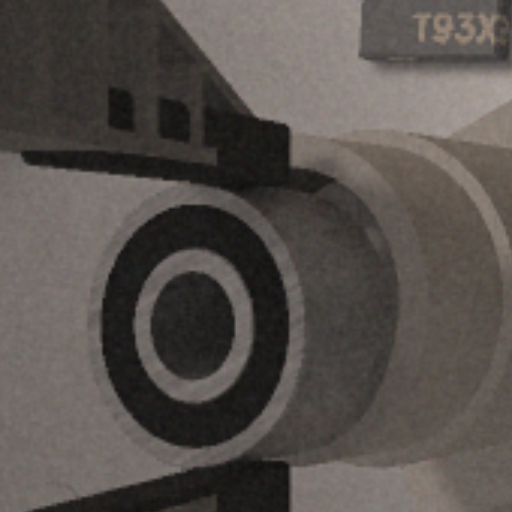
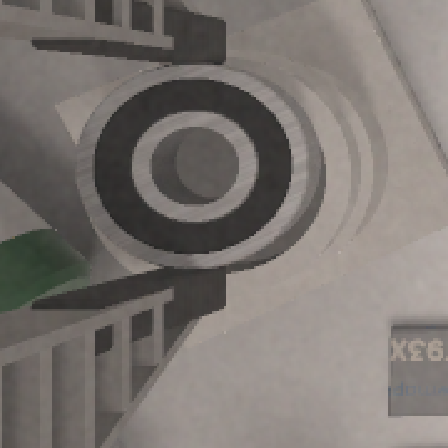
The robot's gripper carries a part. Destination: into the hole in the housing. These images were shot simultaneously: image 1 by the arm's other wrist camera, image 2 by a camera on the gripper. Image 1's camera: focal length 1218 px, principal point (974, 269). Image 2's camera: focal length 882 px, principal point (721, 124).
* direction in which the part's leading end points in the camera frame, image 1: [0.29, 0.01, 0.96]
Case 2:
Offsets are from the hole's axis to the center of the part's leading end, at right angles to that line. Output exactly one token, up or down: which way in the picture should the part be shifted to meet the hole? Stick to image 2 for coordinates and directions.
down
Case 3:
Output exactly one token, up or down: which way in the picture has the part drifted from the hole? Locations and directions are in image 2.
up
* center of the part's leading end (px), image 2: (216, 162)
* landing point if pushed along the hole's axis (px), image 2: (218, 161)
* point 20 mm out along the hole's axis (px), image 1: (119, 305)
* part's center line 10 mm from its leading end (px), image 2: (198, 165)
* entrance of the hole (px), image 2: (221, 177)
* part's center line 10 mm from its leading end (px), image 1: (205, 325)
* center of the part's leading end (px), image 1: (285, 322)
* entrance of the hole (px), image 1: (288, 300)
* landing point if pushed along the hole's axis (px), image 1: (291, 322)
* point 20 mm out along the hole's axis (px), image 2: (180, 186)
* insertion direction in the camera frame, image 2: [-0.27, 0.00, 0.96]
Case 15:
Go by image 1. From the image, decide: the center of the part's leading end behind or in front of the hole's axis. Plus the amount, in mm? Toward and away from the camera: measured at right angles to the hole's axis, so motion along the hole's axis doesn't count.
0.4 mm in front
